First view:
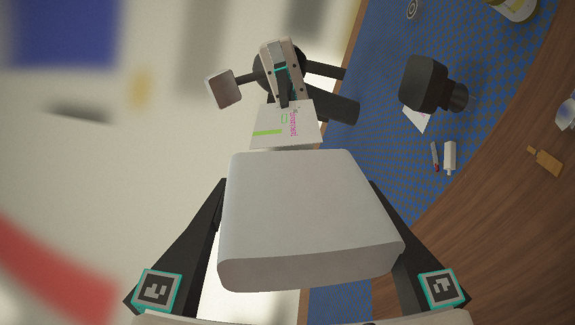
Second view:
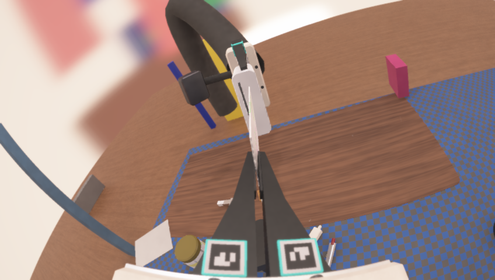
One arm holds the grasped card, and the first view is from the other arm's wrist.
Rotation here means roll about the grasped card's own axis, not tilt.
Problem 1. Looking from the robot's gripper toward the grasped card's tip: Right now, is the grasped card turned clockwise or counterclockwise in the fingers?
Counterclockwise
